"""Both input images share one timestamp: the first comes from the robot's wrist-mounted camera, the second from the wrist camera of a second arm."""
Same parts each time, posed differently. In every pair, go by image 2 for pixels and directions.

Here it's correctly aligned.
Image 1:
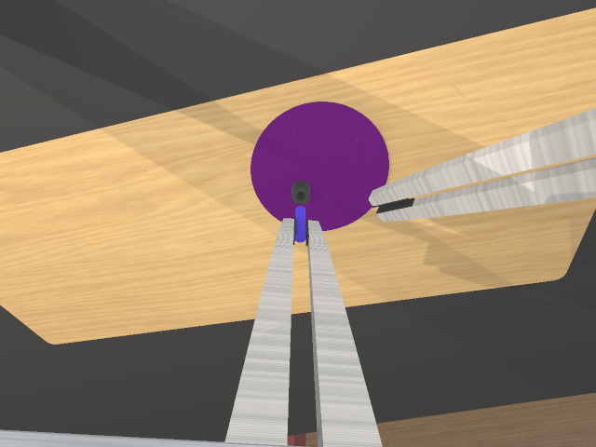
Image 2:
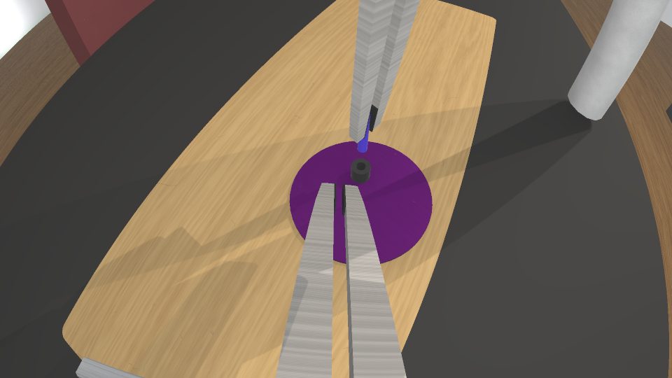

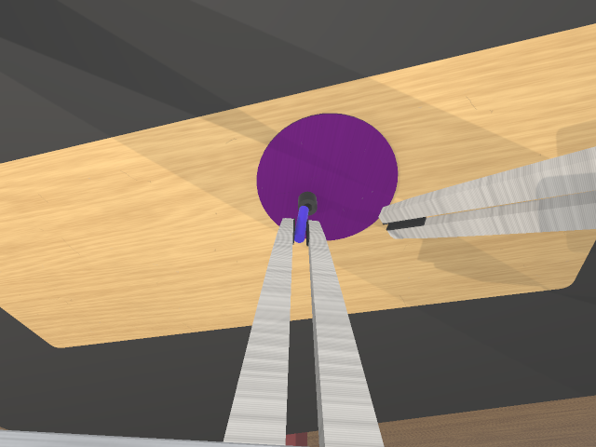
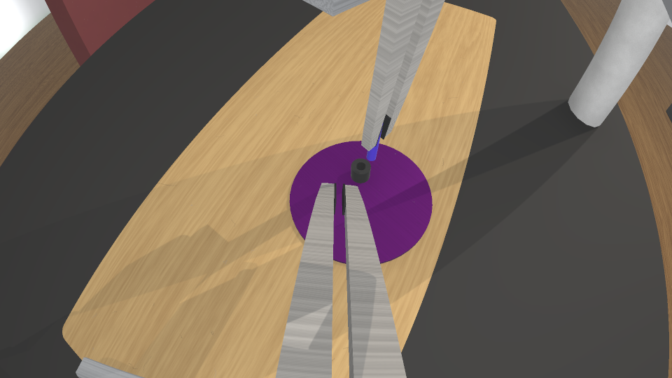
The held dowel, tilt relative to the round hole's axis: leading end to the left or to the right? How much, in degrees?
Left, 3°

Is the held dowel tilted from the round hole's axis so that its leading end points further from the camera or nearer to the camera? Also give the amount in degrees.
Nearer, 4°

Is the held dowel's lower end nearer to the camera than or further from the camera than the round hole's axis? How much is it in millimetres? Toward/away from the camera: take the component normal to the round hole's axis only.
Nearer, 1 mm

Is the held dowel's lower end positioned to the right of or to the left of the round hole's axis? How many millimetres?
Right, 7 mm
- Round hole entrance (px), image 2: (361, 166)
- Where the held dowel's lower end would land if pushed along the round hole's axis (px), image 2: (369, 167)
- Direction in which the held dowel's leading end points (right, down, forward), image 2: [-0.05, 0.59, 0.81]
